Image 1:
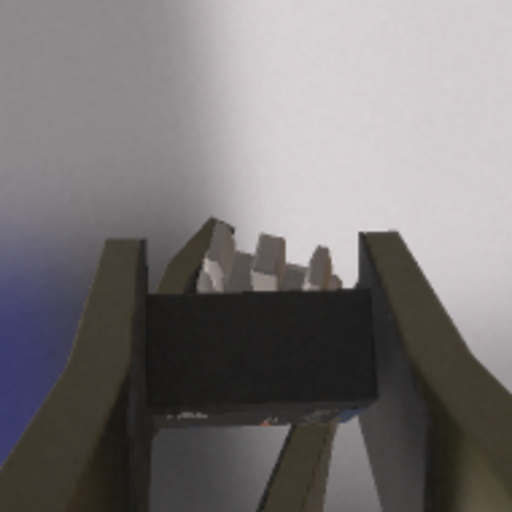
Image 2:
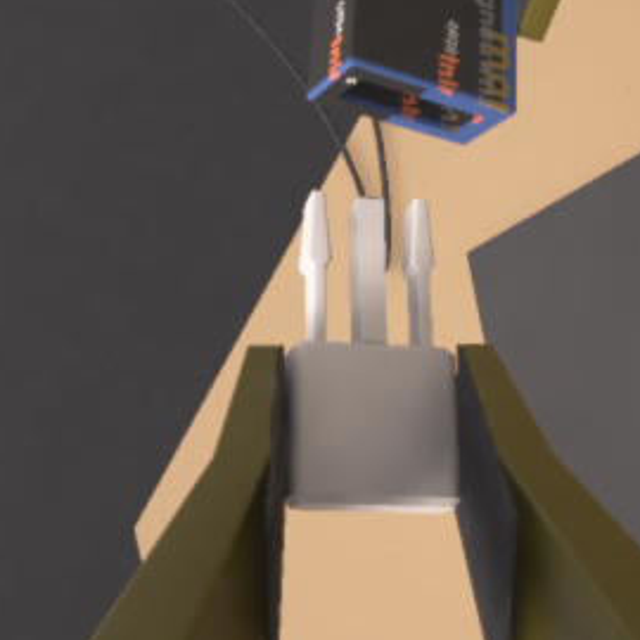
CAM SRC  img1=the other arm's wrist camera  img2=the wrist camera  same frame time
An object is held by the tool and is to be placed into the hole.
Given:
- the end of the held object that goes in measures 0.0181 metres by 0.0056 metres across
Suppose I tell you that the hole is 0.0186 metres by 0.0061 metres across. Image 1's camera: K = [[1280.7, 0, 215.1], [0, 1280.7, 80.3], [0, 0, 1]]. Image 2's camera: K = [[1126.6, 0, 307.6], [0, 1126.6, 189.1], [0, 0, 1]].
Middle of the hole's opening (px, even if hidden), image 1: (248, 379)
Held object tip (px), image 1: (268, 253)
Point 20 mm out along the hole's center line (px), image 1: (243, 394)
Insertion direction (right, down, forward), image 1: [0.01, -0.33, -0.94]
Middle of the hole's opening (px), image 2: (411, 108)
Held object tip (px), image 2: (365, 202)
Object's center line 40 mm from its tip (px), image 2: (372, 495)
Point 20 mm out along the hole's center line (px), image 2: (406, 254)
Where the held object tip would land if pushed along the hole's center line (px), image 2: (367, 161)
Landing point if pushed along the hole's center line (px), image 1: (270, 244)
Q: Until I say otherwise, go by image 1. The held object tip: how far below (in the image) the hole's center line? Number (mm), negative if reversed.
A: -17.8
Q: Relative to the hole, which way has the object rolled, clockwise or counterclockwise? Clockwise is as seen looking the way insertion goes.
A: Counterclockwise
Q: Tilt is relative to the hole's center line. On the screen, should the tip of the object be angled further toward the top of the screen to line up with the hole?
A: No
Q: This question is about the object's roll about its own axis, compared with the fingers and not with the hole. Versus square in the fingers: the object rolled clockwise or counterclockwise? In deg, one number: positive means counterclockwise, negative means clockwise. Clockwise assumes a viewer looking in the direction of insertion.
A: -11
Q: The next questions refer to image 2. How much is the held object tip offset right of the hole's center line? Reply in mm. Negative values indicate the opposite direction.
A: -5.6
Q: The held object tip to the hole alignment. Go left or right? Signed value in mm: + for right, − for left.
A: 5.6
